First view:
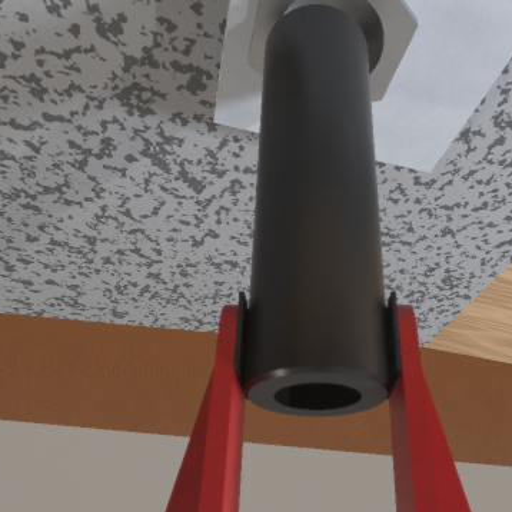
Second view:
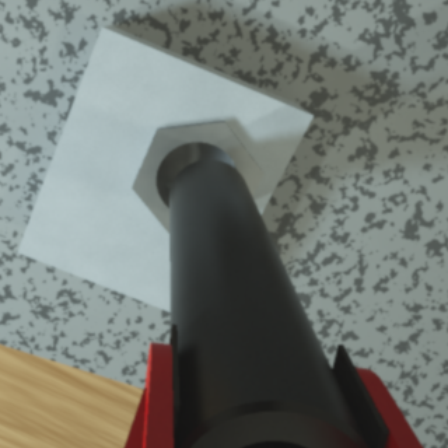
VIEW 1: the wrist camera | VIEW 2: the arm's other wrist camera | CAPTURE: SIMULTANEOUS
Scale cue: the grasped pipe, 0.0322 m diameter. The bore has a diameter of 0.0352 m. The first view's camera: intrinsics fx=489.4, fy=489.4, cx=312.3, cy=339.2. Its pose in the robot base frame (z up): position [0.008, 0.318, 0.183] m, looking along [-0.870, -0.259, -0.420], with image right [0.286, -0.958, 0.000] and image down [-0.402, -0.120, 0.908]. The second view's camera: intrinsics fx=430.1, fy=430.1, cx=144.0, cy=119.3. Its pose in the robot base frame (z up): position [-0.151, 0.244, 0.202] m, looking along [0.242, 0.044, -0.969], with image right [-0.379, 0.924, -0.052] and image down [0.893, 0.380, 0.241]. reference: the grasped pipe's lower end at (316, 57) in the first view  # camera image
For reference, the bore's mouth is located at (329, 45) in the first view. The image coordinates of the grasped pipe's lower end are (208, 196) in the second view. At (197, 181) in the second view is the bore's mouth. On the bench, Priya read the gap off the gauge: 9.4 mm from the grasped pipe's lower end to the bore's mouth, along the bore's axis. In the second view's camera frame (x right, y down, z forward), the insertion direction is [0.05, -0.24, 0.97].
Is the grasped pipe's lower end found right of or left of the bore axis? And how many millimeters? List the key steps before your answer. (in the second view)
Tip at (208, 196), bore at (197, 181)
Gap along the axis ≈ 9.4 mm
Pushed straight in, it lands at (206, 187)
Its miss has a component of 8.3 px right
Scale that way ≈ 2.34 px/mm
Offset = 8.3 / 2.34 = 3.5 mm
=> Right, 3.5 mm
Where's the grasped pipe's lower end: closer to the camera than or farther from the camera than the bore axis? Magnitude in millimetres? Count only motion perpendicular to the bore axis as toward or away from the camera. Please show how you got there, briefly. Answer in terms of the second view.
The second view: tip at (208, 196), bore at (197, 181)
The first view: tip at (316, 57), bore at (329, 45)
Let g be the gap along the axis, d the offset away from the second view's camera, and s the offset to the right in the second view
s ≈ 3.5 mm
In the second view it looks 6.9 mm out along the axis: 0.38 g + 0.92 d - 0.02 s = 6.9
In the first view it looks 3.0 mm out along the axis: 0.56 g - 0.8 d + 0.21 s = 3.0
Solving: g = 9.4 mm, d = 3.7 mm
=> Farther, 3.7 mm
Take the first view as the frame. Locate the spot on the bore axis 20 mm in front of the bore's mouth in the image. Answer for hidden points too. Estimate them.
(330, 88)
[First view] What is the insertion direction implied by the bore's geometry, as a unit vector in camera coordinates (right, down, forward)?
[0.00, -0.91, 0.42]
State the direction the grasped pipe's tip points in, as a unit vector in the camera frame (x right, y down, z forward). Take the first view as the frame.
[0.00, -0.91, 0.42]
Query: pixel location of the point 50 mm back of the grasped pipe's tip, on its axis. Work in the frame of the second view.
(224, 266)
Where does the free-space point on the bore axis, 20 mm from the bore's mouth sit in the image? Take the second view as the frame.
(200, 201)
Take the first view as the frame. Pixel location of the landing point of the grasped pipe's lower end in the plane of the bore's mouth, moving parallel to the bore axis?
(316, 38)
